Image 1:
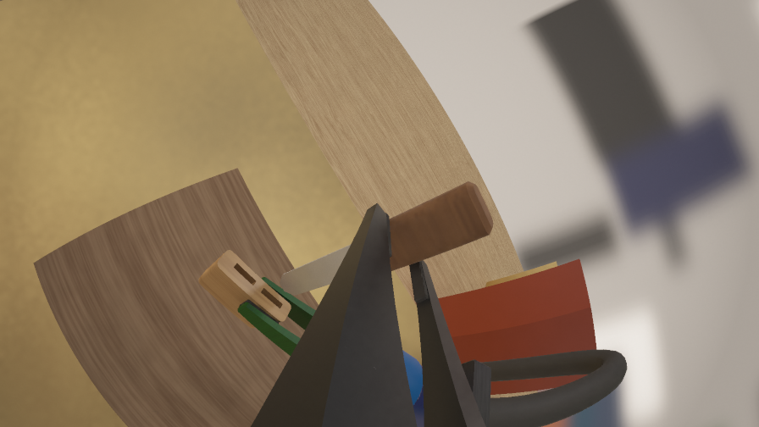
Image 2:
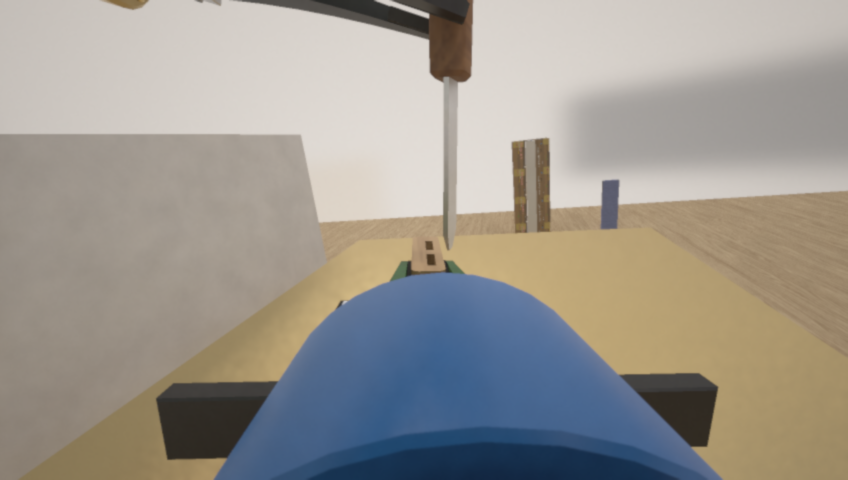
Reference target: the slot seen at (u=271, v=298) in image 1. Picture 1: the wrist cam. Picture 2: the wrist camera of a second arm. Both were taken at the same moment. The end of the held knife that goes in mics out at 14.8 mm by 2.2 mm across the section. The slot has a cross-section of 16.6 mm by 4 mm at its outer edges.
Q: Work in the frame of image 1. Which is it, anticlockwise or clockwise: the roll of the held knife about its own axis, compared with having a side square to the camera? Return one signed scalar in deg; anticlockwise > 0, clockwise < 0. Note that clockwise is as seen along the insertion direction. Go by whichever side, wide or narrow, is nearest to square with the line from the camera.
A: 12
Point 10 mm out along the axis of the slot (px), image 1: (279, 295)
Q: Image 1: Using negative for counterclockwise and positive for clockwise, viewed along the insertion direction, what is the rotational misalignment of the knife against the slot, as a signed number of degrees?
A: +20°
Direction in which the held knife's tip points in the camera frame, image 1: [-0.77, 0.38, 0.51]
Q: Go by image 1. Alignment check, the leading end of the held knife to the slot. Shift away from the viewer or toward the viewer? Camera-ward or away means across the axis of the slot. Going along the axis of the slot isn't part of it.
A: Toward
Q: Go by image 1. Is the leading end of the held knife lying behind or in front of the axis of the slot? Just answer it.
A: Behind
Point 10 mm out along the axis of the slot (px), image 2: (431, 238)
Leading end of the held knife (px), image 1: (282, 287)
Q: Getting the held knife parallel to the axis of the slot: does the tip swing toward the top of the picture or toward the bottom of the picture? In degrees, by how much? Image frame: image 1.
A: Down, 2°
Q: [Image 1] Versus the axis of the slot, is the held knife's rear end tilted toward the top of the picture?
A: No
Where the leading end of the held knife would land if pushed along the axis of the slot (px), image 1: (278, 288)
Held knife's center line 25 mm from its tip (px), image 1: (305, 278)
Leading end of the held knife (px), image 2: (449, 248)
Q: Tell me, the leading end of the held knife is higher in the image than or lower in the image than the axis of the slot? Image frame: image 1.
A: Higher
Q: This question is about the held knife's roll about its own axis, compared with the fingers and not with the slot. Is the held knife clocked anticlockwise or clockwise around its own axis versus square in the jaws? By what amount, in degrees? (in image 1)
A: Clockwise, 20°
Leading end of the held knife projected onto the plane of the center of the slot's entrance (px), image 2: (449, 259)
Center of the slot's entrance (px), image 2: (431, 259)
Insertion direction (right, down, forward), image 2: [0.01, 0.96, 0.27]
